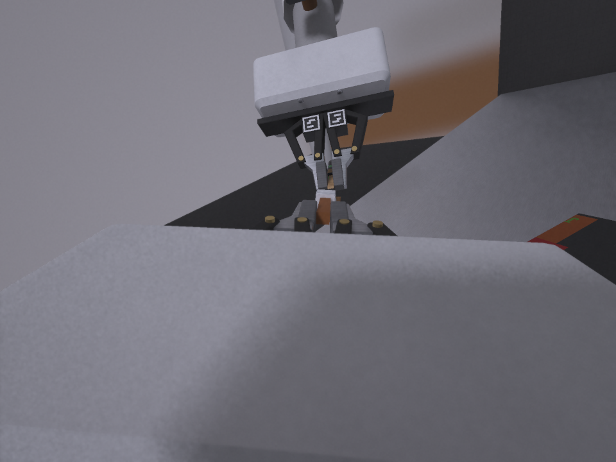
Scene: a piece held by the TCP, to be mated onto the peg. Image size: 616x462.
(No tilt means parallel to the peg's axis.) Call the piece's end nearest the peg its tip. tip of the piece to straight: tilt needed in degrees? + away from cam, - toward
-11°

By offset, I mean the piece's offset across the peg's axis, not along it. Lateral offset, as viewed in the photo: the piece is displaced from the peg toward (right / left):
Left

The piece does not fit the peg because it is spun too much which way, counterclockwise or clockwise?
clockwise
